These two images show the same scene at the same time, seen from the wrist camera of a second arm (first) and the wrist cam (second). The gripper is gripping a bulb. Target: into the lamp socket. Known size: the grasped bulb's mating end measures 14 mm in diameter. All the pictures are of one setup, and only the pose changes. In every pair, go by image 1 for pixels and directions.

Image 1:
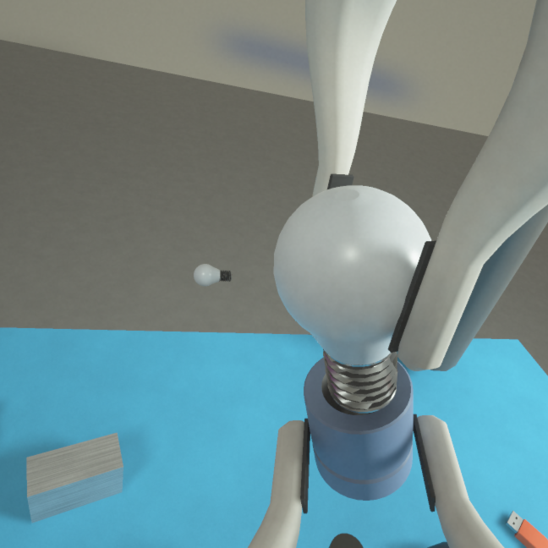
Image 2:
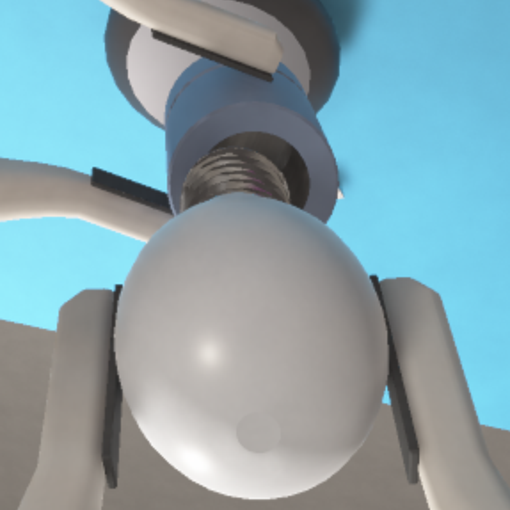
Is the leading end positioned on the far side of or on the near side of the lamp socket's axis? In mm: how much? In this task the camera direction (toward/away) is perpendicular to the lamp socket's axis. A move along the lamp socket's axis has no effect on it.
near side, 3 mm
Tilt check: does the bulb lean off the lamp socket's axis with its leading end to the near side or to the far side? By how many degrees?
far side, 3°
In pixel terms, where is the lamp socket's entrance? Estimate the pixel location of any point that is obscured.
(356,384)
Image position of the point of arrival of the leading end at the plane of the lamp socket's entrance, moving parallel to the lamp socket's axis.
(363,394)
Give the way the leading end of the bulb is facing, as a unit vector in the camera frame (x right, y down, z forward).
[0.14, 0.83, 0.54]

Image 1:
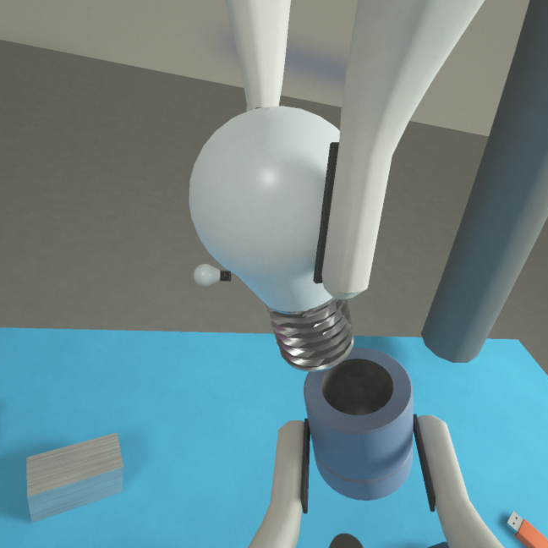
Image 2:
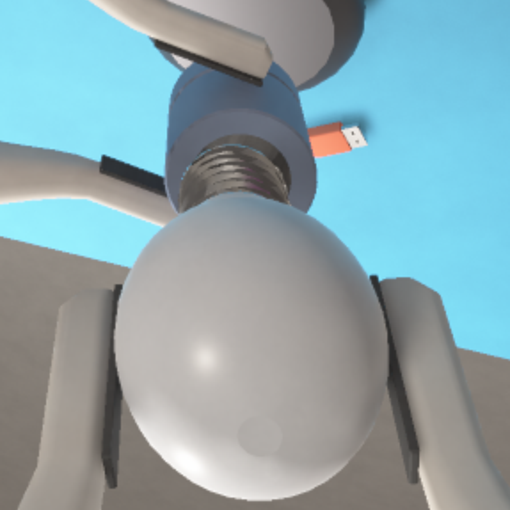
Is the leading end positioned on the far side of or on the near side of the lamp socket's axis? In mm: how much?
near side, 4 mm
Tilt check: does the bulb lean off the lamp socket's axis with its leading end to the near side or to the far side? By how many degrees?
far side, 1°
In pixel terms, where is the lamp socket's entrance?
(356,384)
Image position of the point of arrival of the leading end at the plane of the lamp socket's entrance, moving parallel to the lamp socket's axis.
(326,405)
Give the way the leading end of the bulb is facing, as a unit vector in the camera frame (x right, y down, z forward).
[0.21, 0.84, 0.50]

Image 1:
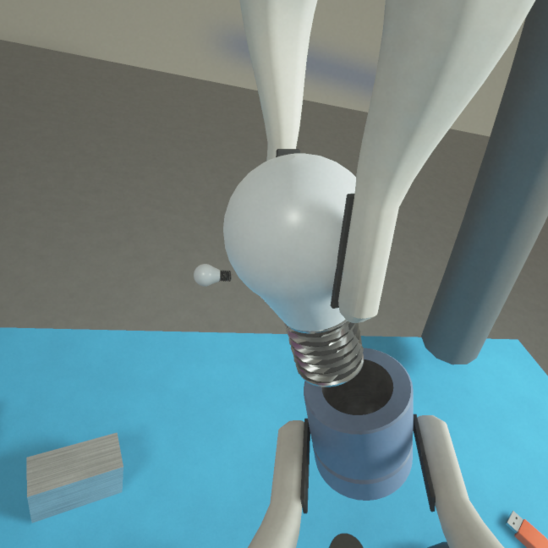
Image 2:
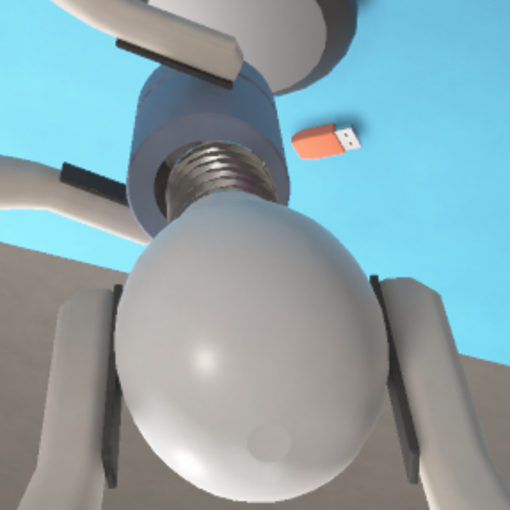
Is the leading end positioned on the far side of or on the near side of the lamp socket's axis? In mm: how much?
0 mm
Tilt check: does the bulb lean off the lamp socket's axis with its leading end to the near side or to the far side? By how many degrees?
near side, 3°
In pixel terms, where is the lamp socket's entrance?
(356,384)
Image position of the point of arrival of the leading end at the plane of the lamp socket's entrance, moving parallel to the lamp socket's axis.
(333,388)
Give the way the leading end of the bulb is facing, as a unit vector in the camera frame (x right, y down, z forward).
[0.21, 0.87, 0.45]

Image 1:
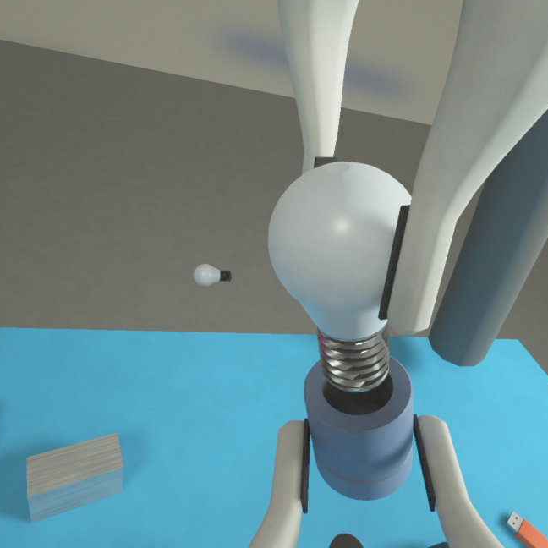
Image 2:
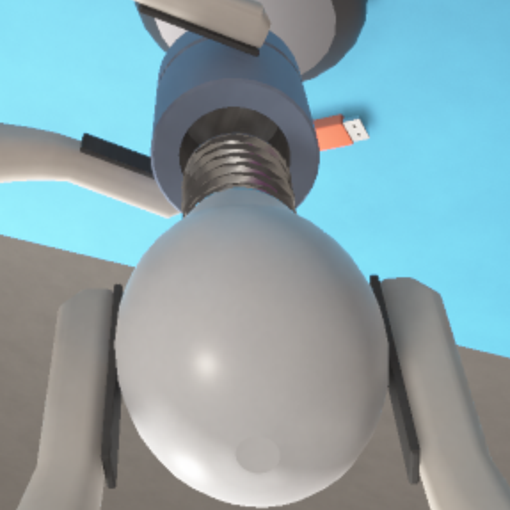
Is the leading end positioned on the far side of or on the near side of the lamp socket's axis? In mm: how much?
0 mm
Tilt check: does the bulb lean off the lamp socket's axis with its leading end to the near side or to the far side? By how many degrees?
0°
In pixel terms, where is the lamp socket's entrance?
(356,384)
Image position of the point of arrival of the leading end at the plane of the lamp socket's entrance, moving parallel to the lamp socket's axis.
(356,384)
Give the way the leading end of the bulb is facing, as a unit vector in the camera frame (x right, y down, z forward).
[0.13, 0.86, 0.50]
